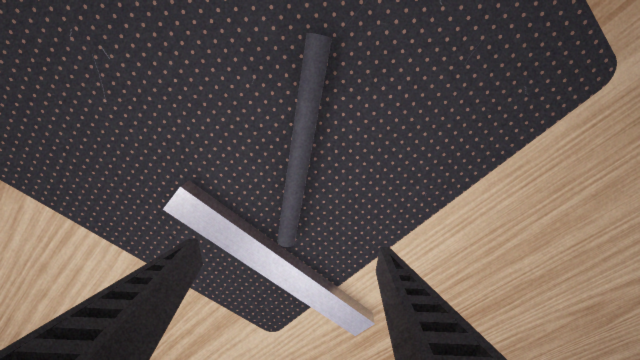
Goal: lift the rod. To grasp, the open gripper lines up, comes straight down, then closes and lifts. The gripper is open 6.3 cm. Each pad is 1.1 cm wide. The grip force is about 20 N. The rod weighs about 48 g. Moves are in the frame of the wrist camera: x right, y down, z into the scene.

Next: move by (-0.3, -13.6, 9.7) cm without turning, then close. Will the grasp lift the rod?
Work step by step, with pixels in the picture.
Open fingertips: (261, 36) and (343, 39)
Their height above the table: 0.2 cm
Way in: clear.
The fingers overlap it by 1.6 cm from their tips.
Width at the pads: 1.9 cm
Once gripped, the pads press on it head-on.
Weight: about 48 g
Center of mass: (299, 157), 9.4 cm horizontally from the middle of where it's gripped
The pads can hold that.
Answer: Yes
